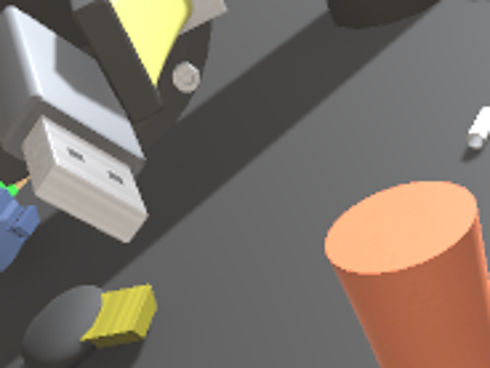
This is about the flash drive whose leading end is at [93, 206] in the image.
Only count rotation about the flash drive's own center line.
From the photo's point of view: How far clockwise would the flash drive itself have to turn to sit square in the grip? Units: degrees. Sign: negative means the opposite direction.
29
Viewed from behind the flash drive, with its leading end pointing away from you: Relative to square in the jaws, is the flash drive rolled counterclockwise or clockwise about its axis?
clockwise
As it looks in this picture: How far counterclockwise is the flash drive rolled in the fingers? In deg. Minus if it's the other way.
29
